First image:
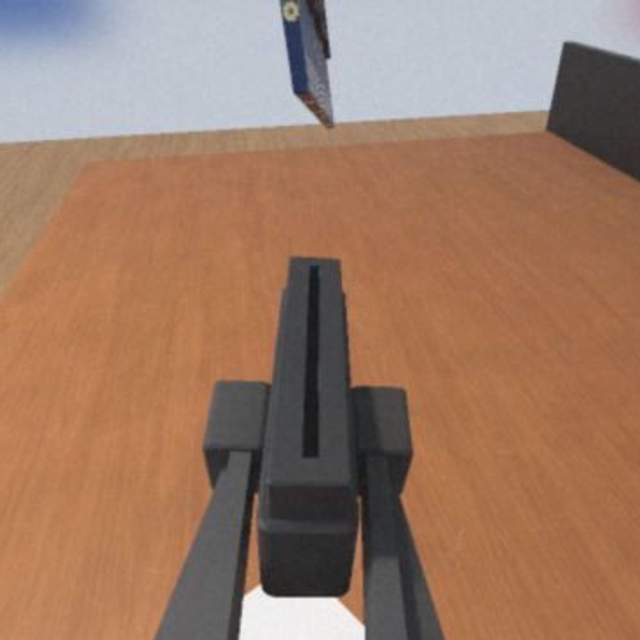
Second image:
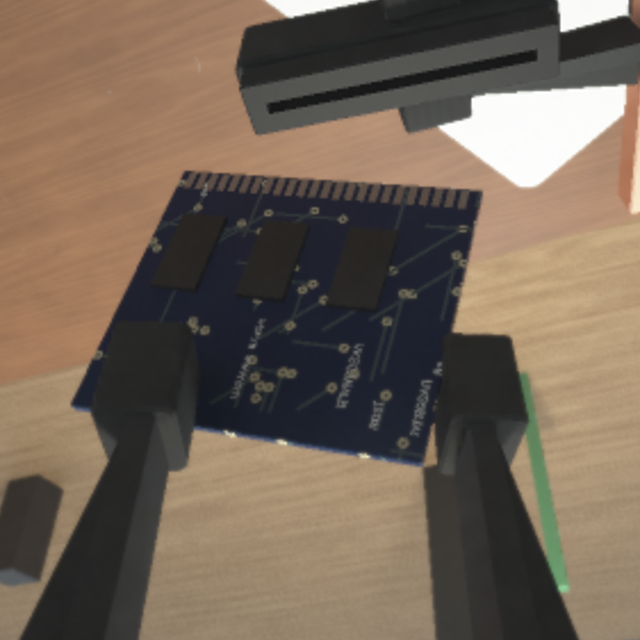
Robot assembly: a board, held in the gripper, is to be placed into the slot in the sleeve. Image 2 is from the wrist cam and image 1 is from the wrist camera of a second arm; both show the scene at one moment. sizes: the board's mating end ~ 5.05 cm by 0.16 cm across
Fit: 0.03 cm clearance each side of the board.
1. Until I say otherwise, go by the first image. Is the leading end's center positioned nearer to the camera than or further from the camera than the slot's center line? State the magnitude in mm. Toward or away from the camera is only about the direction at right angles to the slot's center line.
further, 13 mm

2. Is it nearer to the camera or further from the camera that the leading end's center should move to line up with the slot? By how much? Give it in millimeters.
nearer, 13 mm

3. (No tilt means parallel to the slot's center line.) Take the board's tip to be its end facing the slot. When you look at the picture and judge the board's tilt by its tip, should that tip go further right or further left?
The tip should go further left.

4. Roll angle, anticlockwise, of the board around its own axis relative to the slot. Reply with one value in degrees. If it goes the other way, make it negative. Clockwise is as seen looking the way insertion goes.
-3

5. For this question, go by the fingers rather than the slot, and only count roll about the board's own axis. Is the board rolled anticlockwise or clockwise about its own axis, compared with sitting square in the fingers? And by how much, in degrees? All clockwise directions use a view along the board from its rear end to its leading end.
anticlockwise, 15°

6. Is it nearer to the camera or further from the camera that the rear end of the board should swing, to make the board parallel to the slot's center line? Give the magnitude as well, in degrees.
nearer, 18°
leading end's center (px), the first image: [320, 116]
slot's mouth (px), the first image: [313, 340]
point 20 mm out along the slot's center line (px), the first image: [317, 214]
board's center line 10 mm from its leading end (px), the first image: [309, 31]
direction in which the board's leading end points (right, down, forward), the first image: [0.12, 0.90, 0.42]
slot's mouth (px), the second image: [399, 82]
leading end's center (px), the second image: [326, 182]
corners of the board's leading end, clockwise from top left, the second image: [187, 170], [478, 189], [479, 196], [191, 176]
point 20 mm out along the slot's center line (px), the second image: [405, 139]
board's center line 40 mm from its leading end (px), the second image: [247, 402]
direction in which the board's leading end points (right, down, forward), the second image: [0.23, -0.86, 0.45]
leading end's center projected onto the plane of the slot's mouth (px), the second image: [329, 96]
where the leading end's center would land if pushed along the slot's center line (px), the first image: [314, 297]

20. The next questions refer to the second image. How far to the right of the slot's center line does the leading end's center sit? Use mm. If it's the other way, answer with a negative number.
-13

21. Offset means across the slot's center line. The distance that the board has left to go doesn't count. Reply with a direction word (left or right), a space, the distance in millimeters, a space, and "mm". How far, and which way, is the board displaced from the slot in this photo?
left 13 mm
